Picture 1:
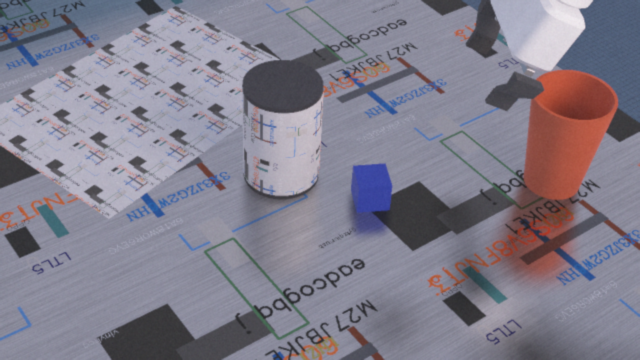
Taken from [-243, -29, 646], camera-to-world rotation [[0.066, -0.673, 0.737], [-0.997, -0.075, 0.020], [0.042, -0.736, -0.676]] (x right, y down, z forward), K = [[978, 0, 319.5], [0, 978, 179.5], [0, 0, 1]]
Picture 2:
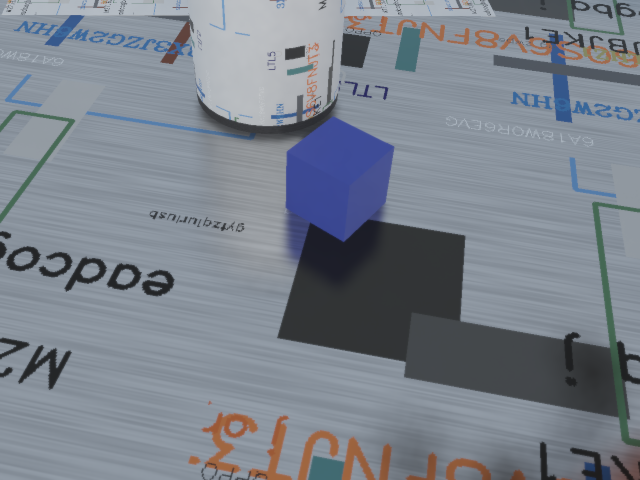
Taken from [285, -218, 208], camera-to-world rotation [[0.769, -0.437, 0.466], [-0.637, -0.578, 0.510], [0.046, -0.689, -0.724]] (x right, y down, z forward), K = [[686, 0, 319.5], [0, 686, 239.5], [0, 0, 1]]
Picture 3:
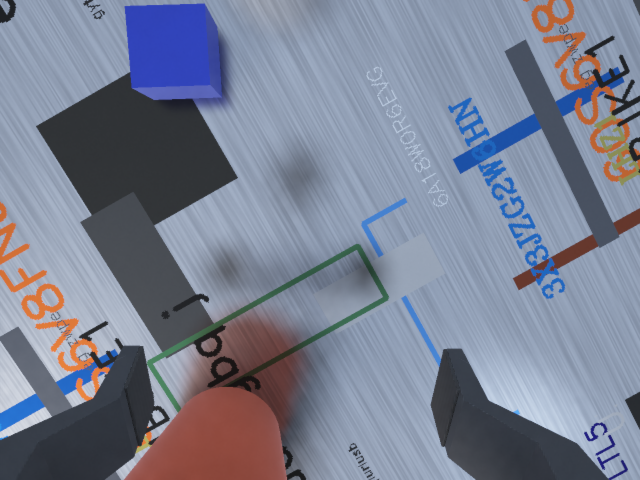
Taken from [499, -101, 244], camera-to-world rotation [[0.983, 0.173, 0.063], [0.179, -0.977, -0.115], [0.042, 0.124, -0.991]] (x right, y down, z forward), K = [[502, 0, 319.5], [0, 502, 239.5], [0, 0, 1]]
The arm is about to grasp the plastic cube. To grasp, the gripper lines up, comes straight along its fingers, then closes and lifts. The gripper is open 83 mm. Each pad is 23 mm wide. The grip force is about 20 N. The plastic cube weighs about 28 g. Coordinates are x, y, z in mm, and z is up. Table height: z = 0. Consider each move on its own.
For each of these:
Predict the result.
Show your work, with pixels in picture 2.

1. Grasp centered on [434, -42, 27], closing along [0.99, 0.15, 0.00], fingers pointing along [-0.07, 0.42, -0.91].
Open fingertips: [233, 187] and [366, 100]
Their height above the table: 27 mm
Way in: clear.
The fingers overlap it by 10 mm from their tips.
Width at the pads: 31 mm
Once gripped, the pads press on it head-on.
Weight: about 28 g
Center of mass: [338, 178]
The pads can hold that.
Answer: It's held firmly, and lifts cleanly.

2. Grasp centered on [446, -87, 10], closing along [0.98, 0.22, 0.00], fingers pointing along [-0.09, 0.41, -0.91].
Open fingertips: [335, 275] and [445, 168]
Their height above the table: 10 mm
Way in: clear.
Between the pads: nothing. They close 3 mm to the side of it.
Answer: The fingers miss it, and close on air.

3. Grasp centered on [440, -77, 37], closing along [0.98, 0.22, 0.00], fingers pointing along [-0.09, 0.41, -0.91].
Open fingertips: [308, 215] and [429, 111]
Their height above the table: 37 mm
Way in: clear.
Between the pads: nothing. They close 6 mm short of it.
Answer: The fingers miss it, and close on air.

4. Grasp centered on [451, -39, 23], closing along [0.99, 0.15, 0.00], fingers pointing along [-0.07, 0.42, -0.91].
Open fingertips: [264, 174] and [388, 92]
Their height above the table: 23 mm
Way in: clear.
The fingers overlap it by 15 mm from their tips.
Width at the pads: 32 mm
Once gripped, the pads press on it head-on.
Weight: about 28 g
Center of mass: [338, 178]
The pads can hold that.
Answer: It's held firmly, and lifts cleanly.

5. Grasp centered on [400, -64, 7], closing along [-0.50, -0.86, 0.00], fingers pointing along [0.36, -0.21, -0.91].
Open fingertips: [262, 172] and [286, 321]
Their height above the table: 7 mm
Way in: clear.
The fingers overlap it by 5 mm from their tips.
They only catch its edge, so the first finger pushes it aside.
Answer: A finger catches its edge, and pushes it aside.

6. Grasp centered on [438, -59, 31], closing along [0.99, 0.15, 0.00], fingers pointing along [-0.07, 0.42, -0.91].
Open fingertips: [267, 199] and [399, 107]
Their height above the table: 31 mm
Way in: clear.
The fingers overlap it by 6 mm from their tips.
Width at the pads: 31 mm
Once gripped, the pads press on it about 5° from head-on.
Weight: about 28 g
Center of mass: [338, 178]
The pads can hold that.
Answer: It's held firmly, and lifts cleanly.
